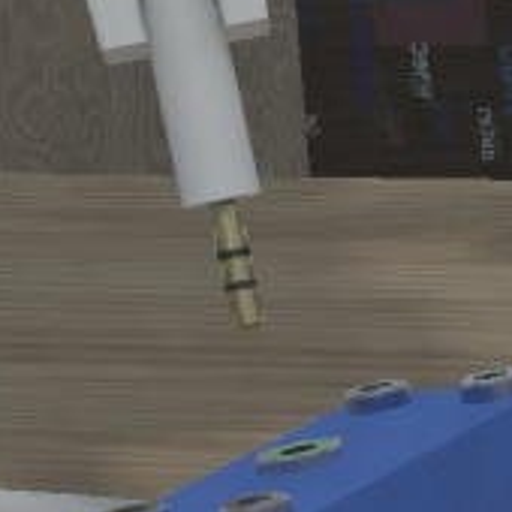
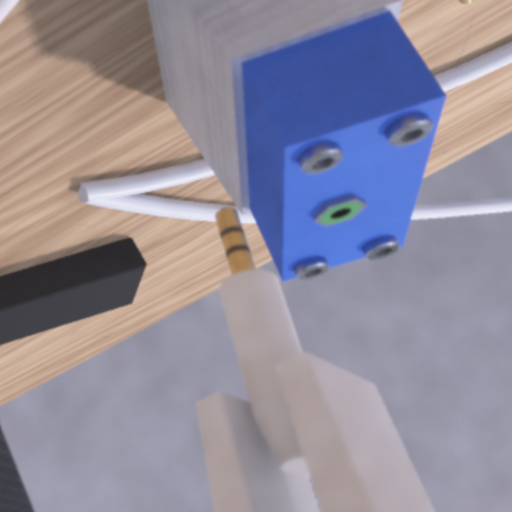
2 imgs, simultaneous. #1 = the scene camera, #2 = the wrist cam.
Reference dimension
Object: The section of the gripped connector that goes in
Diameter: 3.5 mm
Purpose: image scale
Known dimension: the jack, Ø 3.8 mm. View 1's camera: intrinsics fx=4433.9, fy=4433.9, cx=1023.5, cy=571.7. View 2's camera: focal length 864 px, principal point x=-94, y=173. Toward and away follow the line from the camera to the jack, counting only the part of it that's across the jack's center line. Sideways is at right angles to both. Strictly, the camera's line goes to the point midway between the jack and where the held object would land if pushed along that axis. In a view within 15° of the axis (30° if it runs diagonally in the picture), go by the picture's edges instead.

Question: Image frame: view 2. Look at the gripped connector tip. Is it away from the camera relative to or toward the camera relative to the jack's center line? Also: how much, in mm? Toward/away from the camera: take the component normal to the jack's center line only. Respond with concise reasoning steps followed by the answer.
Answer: View 2: leading end at x=225, y=212, jack at x=340, y=213
View 1: leading end at x=250, y=329, jack at x=298, y=450
Let g be the gap along the axis, d the offset away from view 2's camera, and s the offset to the right in view 2
s ≈ -16.6 mm
In view 2 it looks -6.9 mm out along the axis: 0.92 g + 0.39 d + 0.02 s = -6.9
In view 1 it looks 13.8 mm out along the axis: 0.98 g - 0.17 d - 0.07 s = 13.8
Solving: g = 7.1 mm, d = -33.5 mm
Answer: Toward, 33.5 mm
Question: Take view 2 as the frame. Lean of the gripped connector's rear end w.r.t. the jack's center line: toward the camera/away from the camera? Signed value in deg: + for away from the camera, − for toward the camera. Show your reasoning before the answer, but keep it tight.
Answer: If it were straight, the gripped connector would be seen about 65° from end-on
It's seen about 54° from end-on
Its rear end leans 65 - 54 = 11° toward the camera, so its leading end points away from the camera
Answer: -11
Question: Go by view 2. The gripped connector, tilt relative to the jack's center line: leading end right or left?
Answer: Right
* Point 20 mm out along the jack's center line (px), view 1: x=254, y=255
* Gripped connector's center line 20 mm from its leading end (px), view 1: x=210, y=146
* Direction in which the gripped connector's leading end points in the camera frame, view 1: [0.21, 0.98, 0.04]
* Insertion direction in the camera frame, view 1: [0.18, 0.95, 0.24]
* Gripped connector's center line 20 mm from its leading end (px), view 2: x=259, y=320
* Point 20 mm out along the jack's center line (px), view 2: x=391, y=310
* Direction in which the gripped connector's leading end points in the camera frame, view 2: [0.00, -0.75, 0.66]
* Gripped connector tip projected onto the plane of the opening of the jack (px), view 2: x=209, y=175
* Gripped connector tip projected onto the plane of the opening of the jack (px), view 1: x=264, y=392
